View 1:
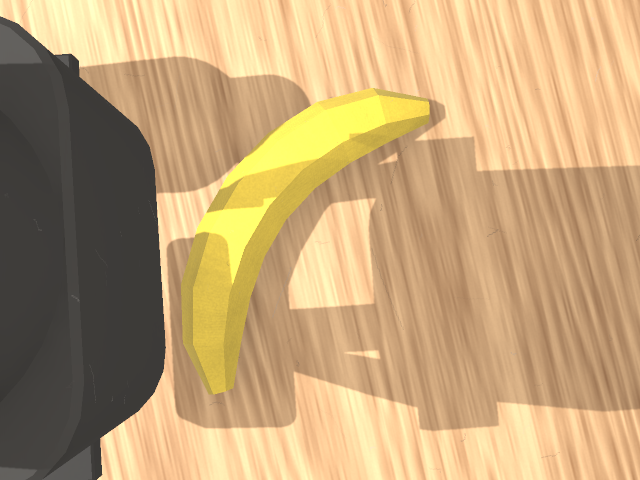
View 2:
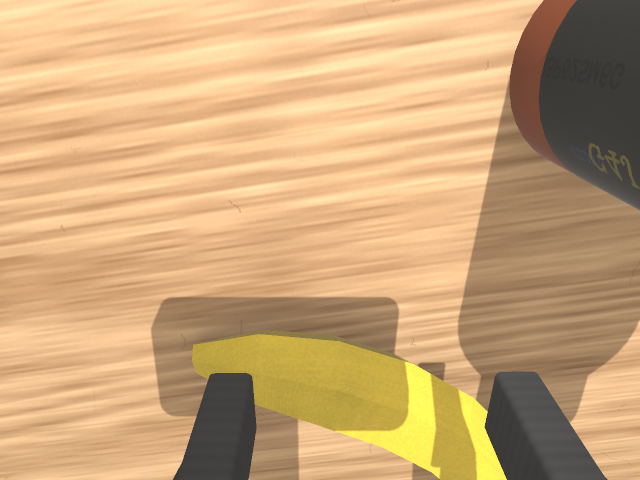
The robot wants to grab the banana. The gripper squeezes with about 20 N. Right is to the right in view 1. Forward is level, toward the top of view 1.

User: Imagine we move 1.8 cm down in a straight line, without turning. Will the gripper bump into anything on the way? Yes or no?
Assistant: No
